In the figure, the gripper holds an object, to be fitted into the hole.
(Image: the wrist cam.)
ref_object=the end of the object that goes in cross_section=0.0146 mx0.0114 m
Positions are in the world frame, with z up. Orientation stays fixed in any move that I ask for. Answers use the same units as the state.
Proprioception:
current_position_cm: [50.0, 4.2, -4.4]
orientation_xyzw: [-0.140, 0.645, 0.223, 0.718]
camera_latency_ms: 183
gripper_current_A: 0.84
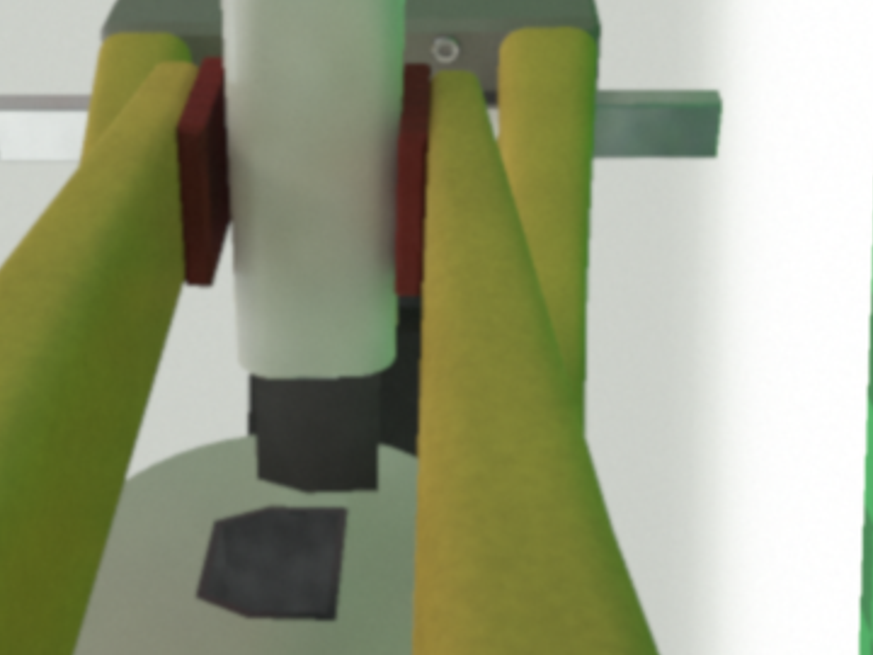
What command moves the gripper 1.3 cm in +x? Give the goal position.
[51.3, 4.2, -4.4]
